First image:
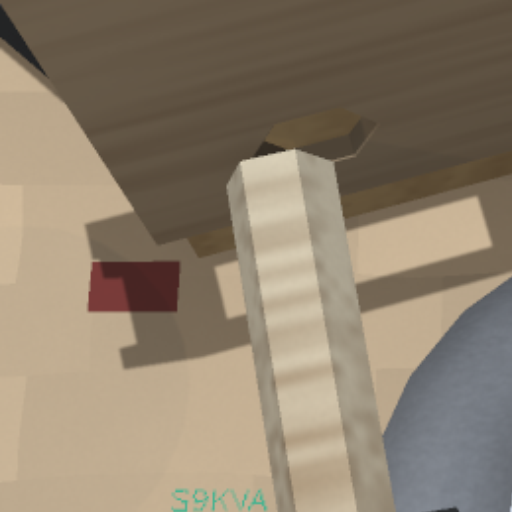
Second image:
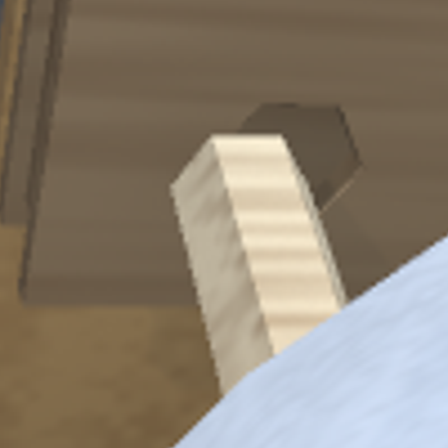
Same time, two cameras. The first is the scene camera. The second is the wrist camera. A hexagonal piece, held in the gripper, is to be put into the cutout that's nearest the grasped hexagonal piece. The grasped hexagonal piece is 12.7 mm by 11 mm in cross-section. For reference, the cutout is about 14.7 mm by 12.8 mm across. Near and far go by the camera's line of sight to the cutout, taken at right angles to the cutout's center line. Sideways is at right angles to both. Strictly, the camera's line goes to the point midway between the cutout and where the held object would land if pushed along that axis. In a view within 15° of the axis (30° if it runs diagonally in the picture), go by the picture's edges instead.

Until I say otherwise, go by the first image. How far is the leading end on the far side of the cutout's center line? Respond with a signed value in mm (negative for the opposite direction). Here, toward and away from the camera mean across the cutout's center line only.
1.2
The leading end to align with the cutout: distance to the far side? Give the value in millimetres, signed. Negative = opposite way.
-1.2
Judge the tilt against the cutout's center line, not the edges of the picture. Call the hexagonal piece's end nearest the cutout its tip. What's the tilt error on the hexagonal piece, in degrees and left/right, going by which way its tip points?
5° right
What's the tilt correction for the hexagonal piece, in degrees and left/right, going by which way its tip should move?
5° left
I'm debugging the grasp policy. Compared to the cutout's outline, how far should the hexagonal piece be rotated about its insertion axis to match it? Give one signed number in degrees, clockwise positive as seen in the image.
5°
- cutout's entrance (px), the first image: [316, 140]
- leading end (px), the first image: [279, 173]
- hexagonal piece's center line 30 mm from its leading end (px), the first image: [320, 418]
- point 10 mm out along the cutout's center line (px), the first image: [337, 217]
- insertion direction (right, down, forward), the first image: [-0.29, -0.91, 0.30]
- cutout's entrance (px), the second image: [287, 165]
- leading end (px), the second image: [240, 186]
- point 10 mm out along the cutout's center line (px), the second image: [318, 228]
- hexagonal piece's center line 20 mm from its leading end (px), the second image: [280, 324]
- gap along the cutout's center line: 2.4 mm
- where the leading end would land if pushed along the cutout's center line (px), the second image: [233, 171]
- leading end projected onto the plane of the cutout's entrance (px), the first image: [275, 155]
